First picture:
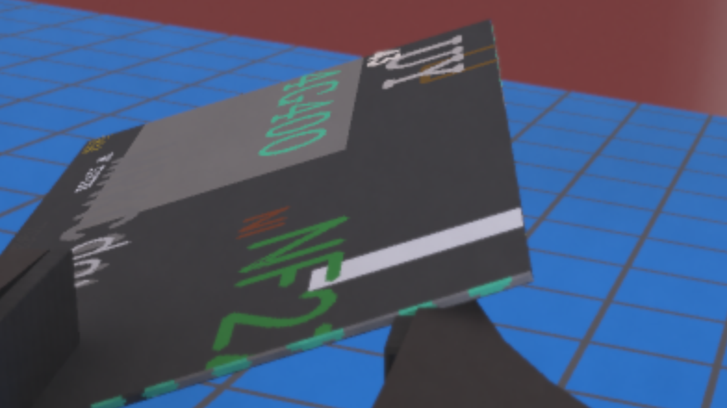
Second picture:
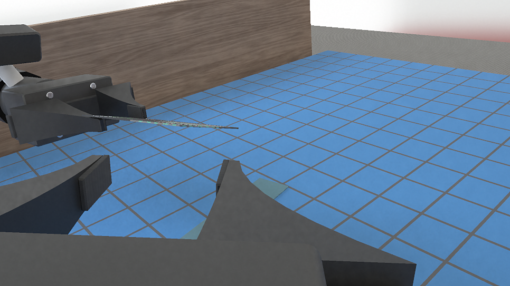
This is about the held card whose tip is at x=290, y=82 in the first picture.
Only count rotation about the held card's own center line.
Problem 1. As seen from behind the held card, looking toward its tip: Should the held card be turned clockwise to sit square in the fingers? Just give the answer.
yes

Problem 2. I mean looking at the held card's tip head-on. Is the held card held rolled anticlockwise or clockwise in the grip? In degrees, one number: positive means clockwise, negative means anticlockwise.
18

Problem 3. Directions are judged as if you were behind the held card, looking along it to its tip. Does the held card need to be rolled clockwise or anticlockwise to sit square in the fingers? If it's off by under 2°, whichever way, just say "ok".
clockwise

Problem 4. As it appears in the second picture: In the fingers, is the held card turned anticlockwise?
no
